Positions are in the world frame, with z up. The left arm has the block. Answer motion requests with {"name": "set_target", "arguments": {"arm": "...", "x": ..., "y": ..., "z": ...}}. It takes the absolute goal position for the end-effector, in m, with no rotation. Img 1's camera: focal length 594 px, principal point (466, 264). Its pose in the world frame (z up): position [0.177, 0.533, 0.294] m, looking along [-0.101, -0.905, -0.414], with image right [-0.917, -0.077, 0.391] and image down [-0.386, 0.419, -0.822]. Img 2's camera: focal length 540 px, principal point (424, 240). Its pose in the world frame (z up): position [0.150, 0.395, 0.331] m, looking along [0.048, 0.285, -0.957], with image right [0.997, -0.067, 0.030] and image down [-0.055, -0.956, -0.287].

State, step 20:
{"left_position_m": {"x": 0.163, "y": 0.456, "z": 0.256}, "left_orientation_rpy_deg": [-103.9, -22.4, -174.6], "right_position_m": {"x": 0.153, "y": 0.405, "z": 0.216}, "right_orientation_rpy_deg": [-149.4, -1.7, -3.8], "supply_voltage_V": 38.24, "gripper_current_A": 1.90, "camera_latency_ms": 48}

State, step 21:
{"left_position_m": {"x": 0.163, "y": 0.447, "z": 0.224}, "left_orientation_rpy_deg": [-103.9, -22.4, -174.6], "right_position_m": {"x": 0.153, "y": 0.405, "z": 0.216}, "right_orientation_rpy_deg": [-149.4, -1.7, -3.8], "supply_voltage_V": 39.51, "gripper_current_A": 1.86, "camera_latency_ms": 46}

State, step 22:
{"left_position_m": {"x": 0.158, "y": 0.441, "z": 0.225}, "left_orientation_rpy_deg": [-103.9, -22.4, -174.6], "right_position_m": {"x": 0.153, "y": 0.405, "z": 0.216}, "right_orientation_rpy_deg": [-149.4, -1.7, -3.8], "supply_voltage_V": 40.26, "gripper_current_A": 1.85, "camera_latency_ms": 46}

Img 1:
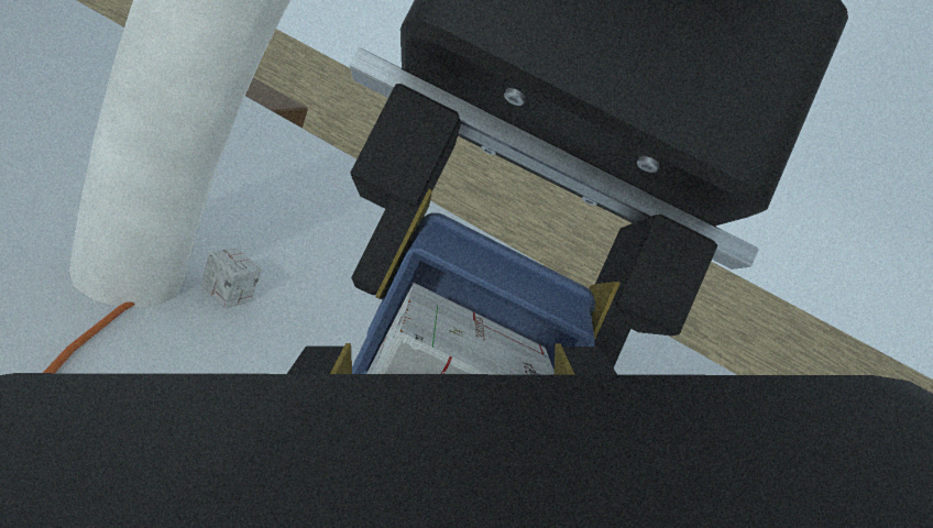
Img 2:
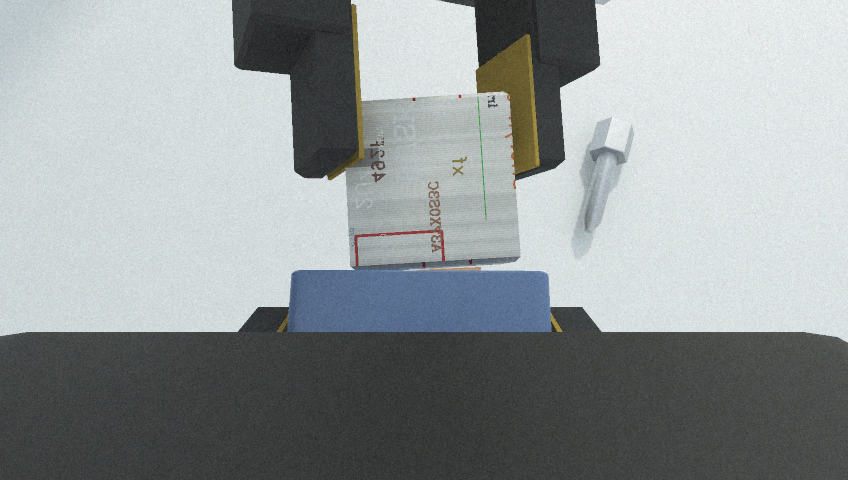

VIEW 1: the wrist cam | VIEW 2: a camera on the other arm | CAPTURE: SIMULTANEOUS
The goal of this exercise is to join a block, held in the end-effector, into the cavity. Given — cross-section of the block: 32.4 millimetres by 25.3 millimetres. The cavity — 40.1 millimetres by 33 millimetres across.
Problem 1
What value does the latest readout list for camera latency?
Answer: 46 ms
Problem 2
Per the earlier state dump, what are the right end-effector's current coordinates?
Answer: {"x": 0.153, "y": 0.405, "z": 0.216}
